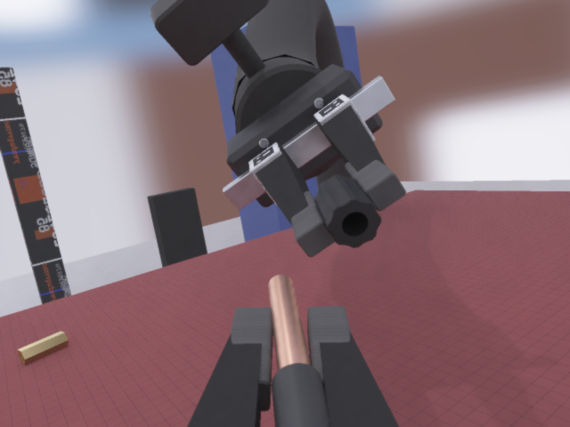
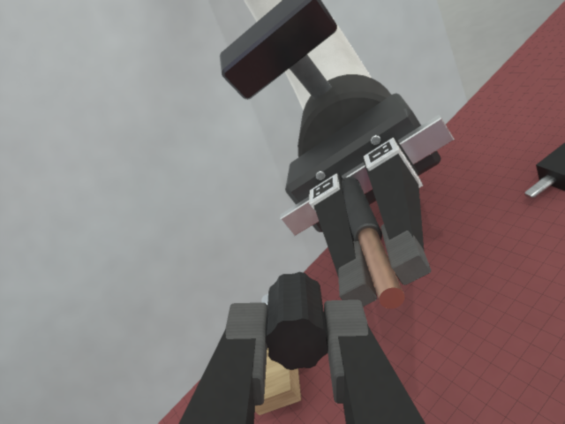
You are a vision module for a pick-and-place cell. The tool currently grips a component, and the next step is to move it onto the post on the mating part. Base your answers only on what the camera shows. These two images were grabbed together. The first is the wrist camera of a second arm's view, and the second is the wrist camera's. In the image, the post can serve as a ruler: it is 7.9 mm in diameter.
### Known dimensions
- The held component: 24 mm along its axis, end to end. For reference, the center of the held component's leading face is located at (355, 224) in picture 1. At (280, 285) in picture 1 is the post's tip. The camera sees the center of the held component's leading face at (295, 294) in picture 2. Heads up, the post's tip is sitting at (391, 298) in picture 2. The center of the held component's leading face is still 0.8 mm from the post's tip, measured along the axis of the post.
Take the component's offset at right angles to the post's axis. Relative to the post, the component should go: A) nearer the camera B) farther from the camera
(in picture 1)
B
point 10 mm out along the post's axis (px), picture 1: (278, 270)
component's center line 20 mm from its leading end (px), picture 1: (340, 200)
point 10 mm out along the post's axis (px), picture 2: (399, 318)
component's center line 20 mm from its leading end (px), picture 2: (296, 336)
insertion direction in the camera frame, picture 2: [0.00, -0.40, 0.92]
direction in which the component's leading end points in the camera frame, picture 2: [0.01, -0.37, 0.93]
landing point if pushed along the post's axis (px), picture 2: (295, 293)
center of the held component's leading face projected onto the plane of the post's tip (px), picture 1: (355, 225)

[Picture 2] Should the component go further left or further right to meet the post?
right

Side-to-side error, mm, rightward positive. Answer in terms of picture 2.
-28.7 mm
